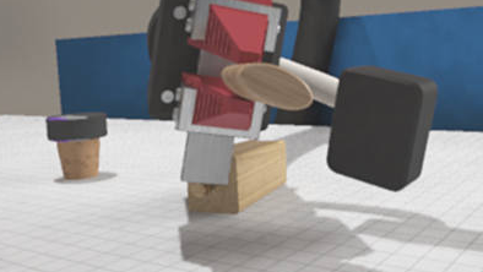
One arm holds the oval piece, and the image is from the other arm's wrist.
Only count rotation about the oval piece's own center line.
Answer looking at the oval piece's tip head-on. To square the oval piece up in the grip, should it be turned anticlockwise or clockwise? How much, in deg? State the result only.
Anticlockwise, 14°
